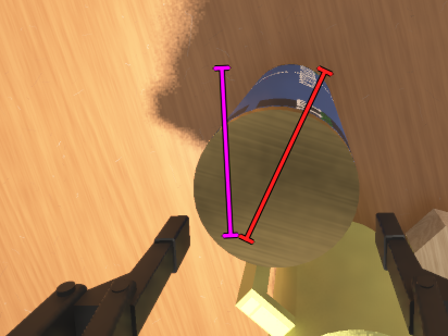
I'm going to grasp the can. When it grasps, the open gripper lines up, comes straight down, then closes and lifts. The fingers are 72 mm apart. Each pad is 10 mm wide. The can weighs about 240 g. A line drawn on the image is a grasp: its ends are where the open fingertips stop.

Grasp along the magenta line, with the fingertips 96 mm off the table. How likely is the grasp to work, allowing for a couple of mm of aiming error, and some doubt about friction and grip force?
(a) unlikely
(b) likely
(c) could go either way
a
